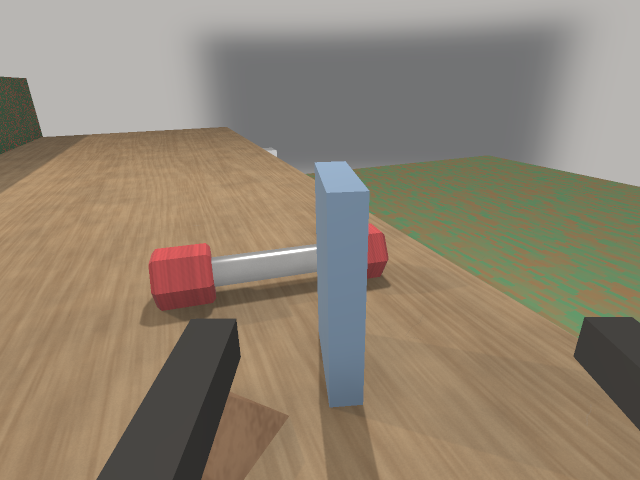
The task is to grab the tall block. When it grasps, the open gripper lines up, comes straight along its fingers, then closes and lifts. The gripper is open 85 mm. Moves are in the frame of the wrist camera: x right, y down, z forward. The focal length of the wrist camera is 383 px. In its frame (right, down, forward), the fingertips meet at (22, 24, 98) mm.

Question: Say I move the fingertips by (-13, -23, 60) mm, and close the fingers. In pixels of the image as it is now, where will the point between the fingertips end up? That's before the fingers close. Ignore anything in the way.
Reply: (340, 242)

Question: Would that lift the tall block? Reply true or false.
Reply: false

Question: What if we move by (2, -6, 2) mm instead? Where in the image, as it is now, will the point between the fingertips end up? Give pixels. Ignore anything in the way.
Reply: (412, 309)

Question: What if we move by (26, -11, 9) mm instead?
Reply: (490, 286)

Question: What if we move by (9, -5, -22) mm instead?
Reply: (474, 334)

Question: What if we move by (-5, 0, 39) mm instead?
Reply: (367, 306)

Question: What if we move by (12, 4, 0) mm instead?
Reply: (451, 348)

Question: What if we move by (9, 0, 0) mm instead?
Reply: (442, 333)

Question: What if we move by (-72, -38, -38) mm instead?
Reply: (1, 152)

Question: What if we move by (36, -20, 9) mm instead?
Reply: (526, 254)
